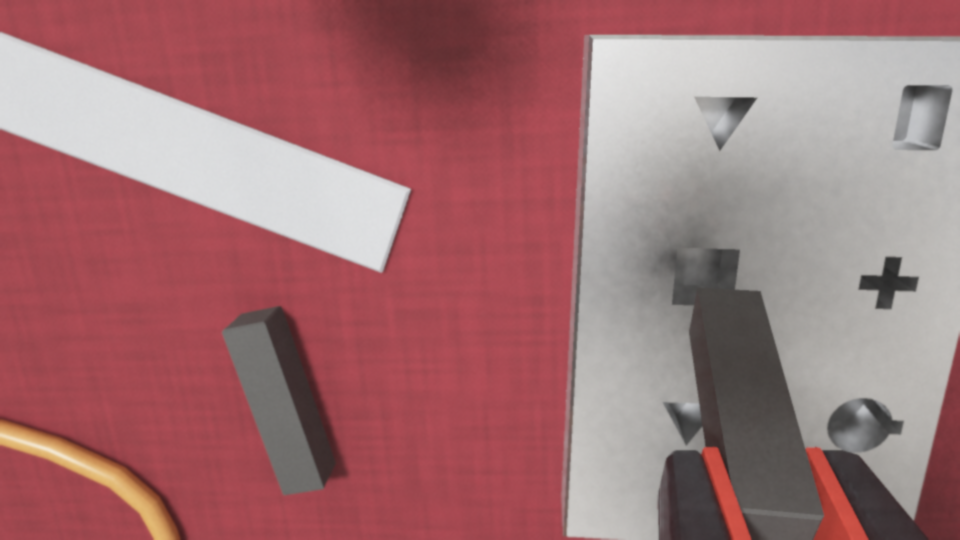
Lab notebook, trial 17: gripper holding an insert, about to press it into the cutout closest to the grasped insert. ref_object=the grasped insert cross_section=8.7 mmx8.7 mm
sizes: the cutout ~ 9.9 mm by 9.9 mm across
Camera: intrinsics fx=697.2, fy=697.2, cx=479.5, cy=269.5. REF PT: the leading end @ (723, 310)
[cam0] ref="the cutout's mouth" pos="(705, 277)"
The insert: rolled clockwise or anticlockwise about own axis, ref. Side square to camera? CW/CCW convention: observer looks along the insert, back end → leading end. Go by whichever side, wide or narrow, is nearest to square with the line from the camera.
Clockwise
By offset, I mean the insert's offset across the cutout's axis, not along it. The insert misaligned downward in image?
Yes
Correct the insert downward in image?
No
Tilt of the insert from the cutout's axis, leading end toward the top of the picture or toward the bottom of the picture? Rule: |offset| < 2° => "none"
Up
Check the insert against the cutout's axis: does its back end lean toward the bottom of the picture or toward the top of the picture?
Down
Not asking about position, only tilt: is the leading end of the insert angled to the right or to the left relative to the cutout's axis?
Right
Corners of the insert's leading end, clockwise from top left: (697, 285), (760, 289), (748, 334), (688, 330)
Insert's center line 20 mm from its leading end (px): (745, 415)
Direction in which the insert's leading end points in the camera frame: [0.14, -0.61, 0.78]
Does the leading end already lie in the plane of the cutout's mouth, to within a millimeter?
No
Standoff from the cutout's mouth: 12 mm
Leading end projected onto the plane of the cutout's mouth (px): (704, 282)
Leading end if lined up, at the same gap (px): (724, 305)
